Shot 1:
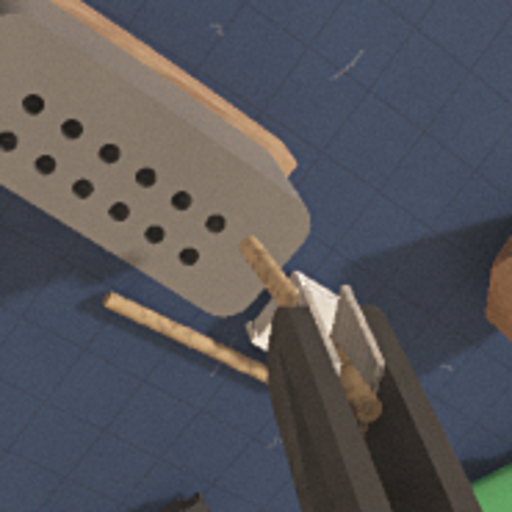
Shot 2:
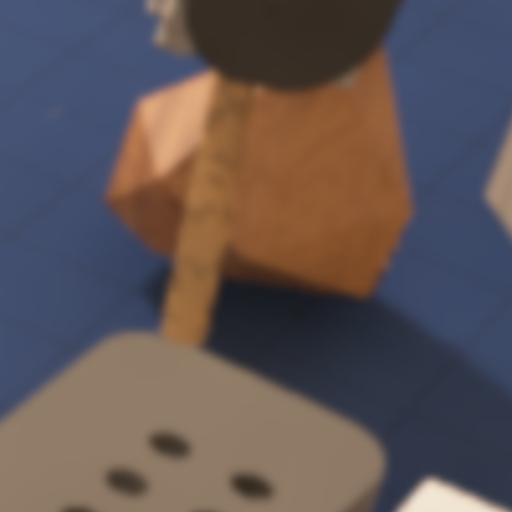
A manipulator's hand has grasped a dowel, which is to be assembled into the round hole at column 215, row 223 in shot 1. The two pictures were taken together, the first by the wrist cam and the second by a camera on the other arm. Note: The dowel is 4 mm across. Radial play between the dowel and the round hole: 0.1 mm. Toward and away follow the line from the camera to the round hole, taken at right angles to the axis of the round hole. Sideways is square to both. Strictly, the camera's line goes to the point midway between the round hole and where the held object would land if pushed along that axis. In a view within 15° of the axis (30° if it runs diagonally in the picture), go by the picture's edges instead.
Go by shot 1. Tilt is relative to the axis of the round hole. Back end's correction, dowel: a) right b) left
b
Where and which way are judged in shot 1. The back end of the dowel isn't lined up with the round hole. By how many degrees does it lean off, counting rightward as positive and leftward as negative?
+6°
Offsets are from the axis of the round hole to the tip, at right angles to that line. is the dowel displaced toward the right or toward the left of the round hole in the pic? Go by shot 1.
toward the right
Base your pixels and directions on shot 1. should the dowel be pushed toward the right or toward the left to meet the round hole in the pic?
toward the left
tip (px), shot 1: (249,245)
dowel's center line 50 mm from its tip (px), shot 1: (351,385)
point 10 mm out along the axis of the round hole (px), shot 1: (225,246)
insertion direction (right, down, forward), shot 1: [0.00, -0.49, 0.87]
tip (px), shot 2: (183,335)
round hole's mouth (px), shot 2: (169,445)
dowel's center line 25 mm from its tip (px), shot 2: (228,114)
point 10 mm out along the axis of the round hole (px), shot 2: (191,366)
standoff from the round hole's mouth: 10.6 mm
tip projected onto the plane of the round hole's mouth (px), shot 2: (161,418)
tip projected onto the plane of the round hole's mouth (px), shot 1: (237,222)
